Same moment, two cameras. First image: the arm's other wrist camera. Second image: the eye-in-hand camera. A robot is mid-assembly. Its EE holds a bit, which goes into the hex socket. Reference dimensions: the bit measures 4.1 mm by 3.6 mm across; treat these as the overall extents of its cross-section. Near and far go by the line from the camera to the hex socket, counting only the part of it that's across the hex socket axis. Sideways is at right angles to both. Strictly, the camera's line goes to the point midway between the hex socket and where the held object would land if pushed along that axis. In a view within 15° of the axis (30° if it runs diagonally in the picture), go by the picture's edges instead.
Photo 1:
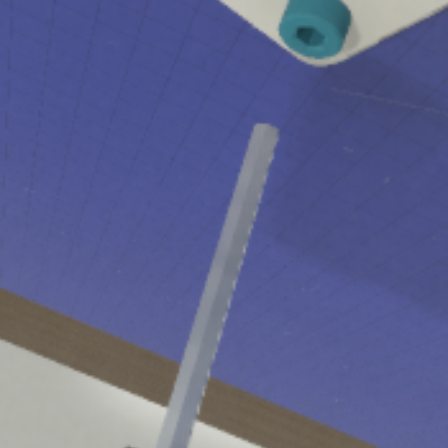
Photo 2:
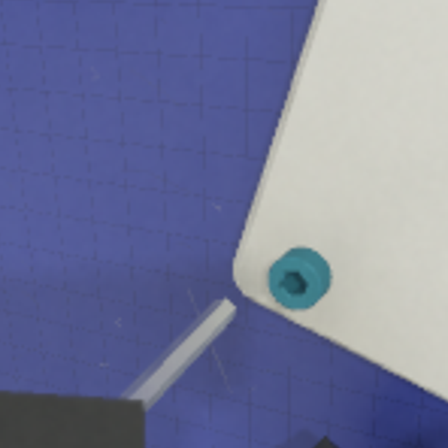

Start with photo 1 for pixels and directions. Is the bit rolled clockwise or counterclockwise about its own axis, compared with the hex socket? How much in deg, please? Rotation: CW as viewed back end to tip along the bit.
Hard to tell from this view: probably between 1° counterclockwise and 32° counterclockwise. I'd look again from closer, or from another side.
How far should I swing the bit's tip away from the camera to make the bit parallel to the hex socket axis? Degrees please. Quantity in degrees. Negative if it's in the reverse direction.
0
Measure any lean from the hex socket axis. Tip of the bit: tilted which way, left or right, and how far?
3° to the left
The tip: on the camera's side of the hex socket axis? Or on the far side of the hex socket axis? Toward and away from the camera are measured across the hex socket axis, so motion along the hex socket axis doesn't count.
far side
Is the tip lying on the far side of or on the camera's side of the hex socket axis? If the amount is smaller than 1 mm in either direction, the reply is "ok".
far side
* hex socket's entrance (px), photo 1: (309, 38)
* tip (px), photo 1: (267, 129)
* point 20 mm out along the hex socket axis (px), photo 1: (267, 153)
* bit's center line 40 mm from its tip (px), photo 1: (186, 399)
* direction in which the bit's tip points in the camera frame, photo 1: [0.28, -0.87, 0.41]
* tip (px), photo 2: (225, 308)
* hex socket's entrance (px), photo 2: (293, 285)
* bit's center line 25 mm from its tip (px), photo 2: (146, 389)
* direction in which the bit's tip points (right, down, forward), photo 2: [0.51, -0.47, 0.72]
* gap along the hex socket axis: 13 mm
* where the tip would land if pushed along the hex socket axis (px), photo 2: (259, 277)
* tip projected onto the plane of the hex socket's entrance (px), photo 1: (293, 58)
